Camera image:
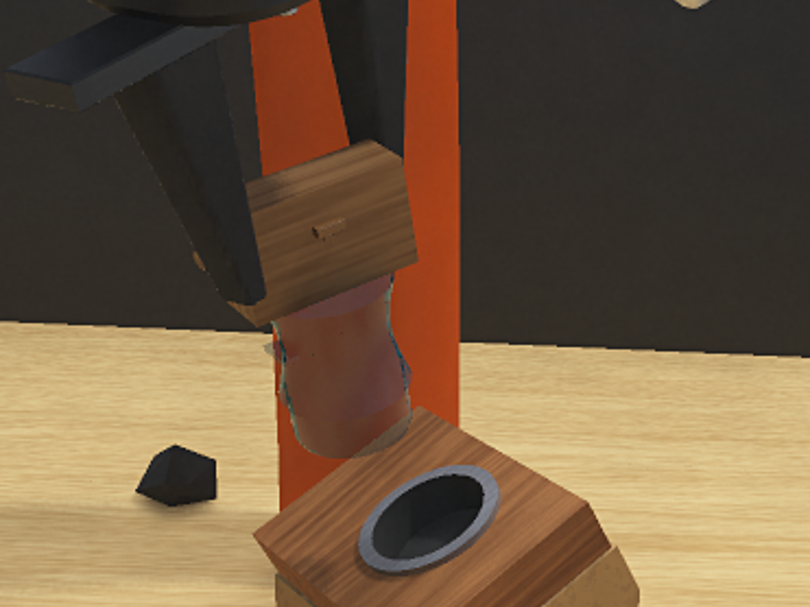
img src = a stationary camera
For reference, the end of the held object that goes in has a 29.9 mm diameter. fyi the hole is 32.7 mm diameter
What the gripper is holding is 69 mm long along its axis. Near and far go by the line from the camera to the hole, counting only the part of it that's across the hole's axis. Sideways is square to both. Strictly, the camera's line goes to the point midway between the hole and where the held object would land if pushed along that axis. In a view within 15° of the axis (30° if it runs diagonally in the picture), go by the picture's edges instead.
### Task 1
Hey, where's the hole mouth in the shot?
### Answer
[427, 516]
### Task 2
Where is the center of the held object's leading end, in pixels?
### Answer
[354, 426]
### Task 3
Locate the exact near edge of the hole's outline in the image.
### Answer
[446, 545]
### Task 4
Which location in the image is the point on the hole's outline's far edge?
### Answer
[410, 488]
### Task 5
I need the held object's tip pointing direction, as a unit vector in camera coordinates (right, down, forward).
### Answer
[0.05, 0.78, 0.62]
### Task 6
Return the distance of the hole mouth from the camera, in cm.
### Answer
42.2 cm
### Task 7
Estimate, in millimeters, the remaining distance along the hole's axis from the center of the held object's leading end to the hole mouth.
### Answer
31 mm
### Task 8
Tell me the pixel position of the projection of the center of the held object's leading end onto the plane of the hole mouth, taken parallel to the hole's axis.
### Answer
[408, 513]
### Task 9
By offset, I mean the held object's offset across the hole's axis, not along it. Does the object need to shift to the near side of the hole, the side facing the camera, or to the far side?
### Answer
near
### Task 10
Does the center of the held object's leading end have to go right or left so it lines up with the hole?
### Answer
right
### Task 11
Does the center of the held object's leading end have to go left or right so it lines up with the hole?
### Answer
right
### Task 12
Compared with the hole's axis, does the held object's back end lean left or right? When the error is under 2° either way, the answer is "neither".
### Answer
right
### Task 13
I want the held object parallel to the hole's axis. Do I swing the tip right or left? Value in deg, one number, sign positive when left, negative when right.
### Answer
-16.6
